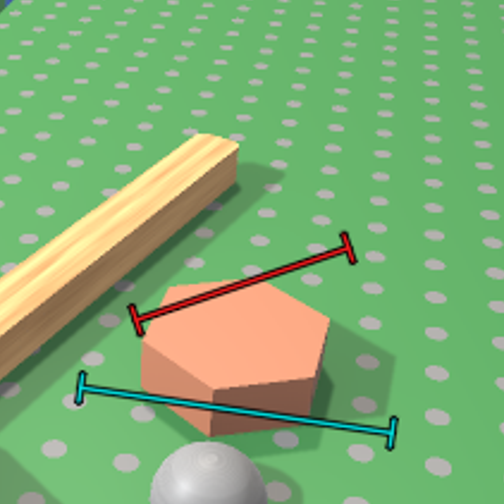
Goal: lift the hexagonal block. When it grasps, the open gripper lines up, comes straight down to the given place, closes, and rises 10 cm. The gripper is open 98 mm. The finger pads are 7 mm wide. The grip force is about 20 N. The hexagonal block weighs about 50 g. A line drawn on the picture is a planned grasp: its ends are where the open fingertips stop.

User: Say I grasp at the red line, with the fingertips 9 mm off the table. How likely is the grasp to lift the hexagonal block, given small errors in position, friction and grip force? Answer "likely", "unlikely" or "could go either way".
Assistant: unlikely
